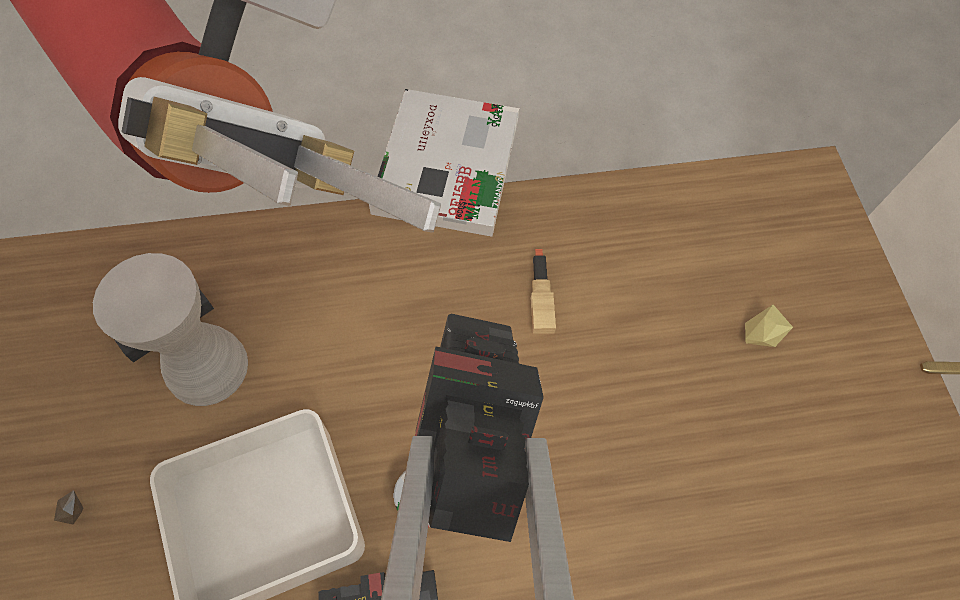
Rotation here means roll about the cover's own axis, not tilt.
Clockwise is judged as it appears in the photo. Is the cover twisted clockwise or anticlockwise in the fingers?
Clockwise
